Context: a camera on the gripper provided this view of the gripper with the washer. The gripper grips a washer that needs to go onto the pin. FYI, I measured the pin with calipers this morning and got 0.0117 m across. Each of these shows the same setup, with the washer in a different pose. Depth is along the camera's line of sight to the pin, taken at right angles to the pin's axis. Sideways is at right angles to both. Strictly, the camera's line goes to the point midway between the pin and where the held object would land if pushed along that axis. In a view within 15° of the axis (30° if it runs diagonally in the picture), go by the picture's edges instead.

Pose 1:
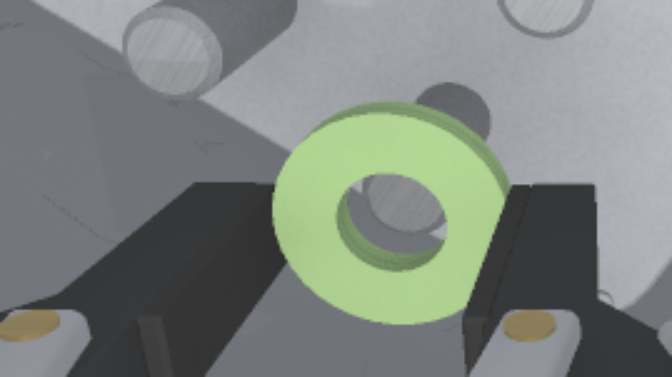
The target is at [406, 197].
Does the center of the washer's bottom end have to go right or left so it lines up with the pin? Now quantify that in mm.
0.0 mm
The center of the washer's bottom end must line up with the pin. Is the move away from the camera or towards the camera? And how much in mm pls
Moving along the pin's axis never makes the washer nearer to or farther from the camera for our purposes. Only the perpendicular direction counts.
0.0 mm
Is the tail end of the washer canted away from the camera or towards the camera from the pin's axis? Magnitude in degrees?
0.0°

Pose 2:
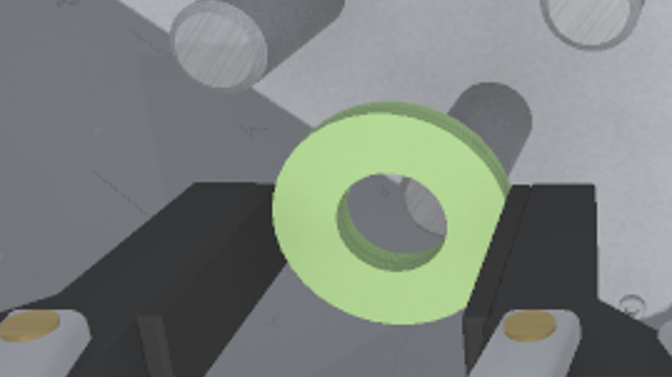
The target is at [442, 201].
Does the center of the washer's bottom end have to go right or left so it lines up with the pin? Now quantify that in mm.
Right, 3.9 mm
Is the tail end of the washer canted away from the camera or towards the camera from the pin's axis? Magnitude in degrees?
Towards, 3.1°

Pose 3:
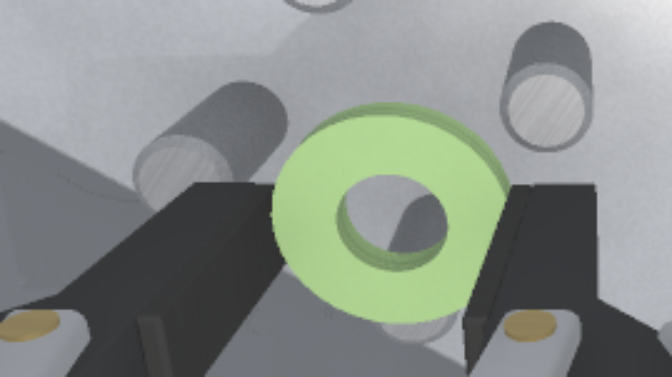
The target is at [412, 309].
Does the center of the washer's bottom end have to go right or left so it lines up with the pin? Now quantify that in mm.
Right, 5.8 mm
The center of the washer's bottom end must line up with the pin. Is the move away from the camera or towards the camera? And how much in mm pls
Away, 14.3 mm
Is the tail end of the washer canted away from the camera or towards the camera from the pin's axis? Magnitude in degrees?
Away, 6.6°
